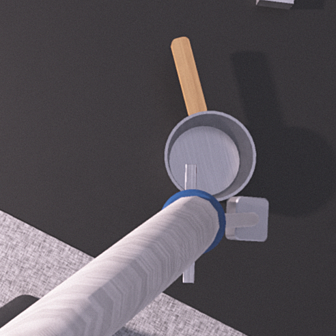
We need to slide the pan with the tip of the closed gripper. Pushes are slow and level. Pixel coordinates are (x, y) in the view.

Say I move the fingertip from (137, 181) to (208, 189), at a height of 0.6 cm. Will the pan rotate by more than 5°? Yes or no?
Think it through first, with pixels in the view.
In the view, it goes mostly right.
The center of mass is at (205, 154).
The push's line passes below the center of mass.
Pushing right, below the center of mass, turns it counterclockwise.
Answer: Yes
